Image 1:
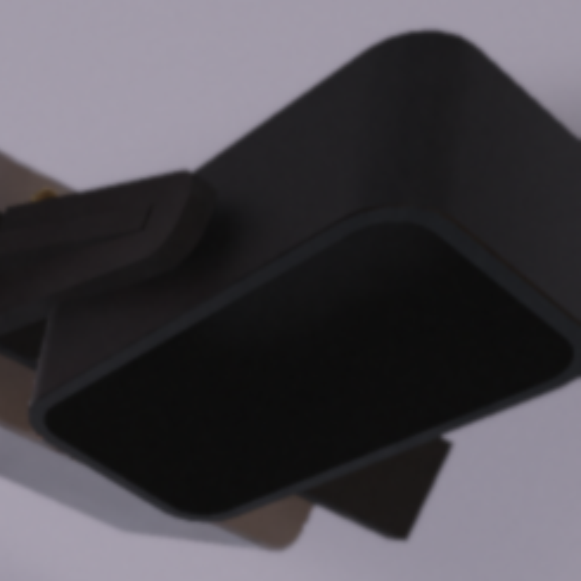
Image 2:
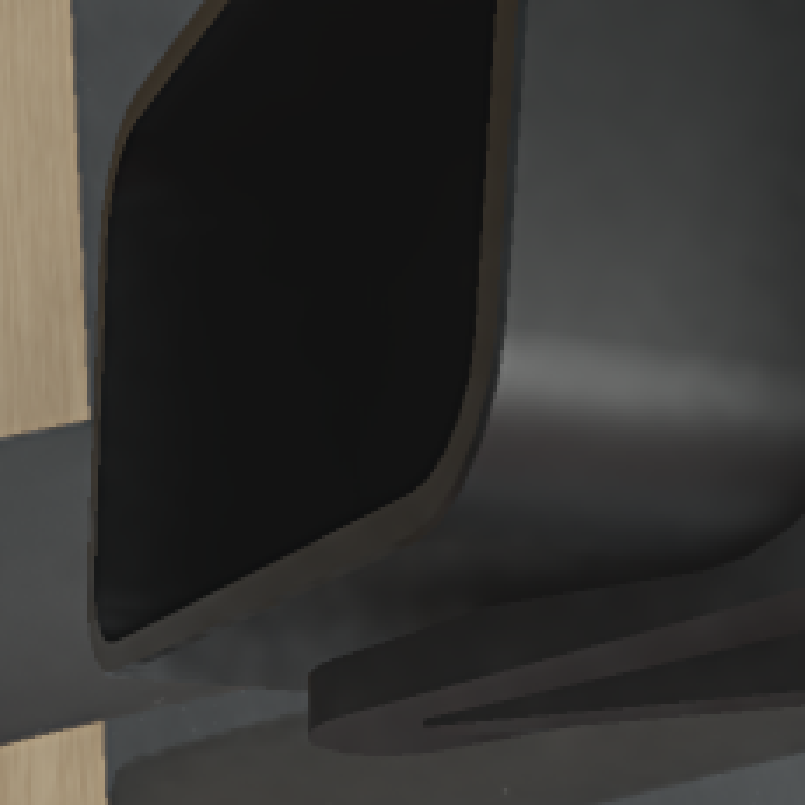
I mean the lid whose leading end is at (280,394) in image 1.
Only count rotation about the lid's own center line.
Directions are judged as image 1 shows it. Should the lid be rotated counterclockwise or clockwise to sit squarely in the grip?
counterclockwise
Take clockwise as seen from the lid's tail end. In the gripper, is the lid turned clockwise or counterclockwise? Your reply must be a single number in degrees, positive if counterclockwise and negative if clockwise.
8
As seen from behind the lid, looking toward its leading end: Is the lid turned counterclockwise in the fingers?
yes
